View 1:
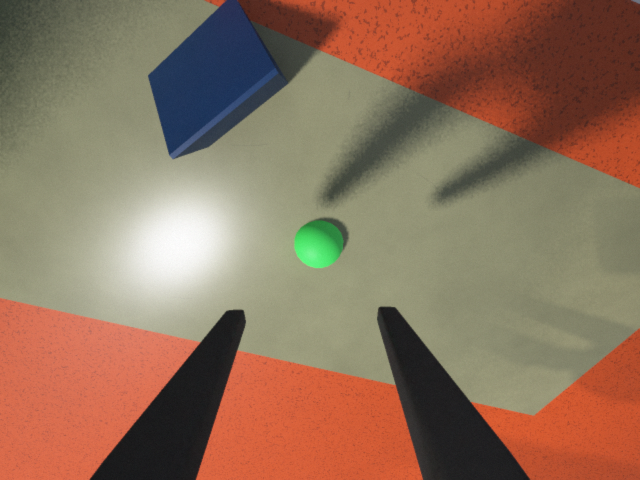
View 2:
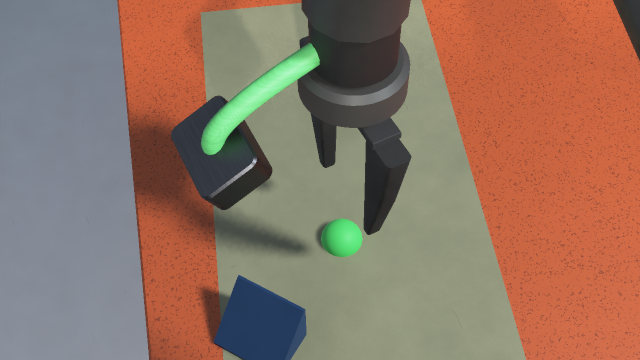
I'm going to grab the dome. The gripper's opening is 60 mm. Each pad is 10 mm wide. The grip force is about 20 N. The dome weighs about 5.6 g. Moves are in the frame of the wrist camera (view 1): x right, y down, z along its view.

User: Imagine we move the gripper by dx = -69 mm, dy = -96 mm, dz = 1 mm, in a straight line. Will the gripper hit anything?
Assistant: Yes.
